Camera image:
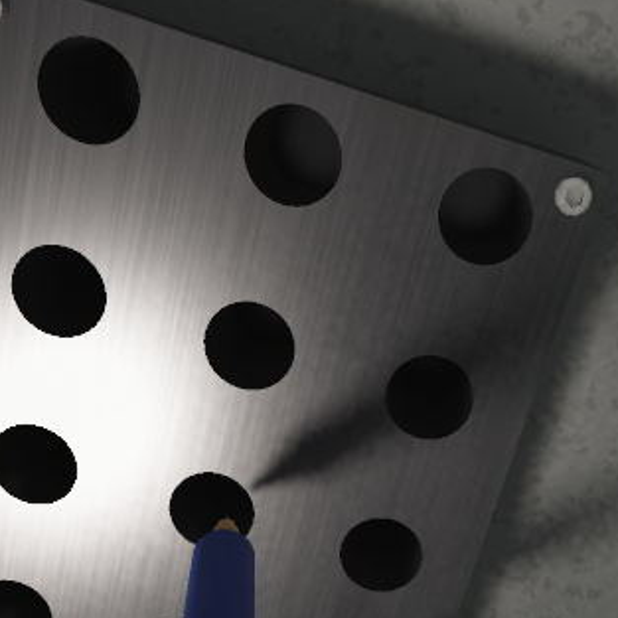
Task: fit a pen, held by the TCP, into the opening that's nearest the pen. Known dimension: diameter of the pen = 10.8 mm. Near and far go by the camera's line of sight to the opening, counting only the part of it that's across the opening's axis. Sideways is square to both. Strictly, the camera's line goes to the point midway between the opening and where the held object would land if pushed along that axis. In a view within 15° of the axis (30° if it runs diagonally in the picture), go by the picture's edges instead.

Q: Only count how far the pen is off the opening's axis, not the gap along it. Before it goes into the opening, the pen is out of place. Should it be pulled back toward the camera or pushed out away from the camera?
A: Pushed out

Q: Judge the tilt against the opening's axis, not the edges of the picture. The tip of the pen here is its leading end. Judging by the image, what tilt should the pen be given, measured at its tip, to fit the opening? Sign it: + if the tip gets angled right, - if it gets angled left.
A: 7°

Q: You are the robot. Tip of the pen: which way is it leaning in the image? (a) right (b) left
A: b

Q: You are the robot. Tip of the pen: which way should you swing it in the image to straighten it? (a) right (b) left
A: a

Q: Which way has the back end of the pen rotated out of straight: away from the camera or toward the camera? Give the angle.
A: Toward the camera, 7°

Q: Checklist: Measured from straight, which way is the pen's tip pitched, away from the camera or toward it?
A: The tip is pitched 7° away from the camera.

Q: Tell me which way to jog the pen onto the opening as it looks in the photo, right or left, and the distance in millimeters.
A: Left, 3.2 millimeters

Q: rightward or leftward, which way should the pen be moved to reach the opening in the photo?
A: leftward
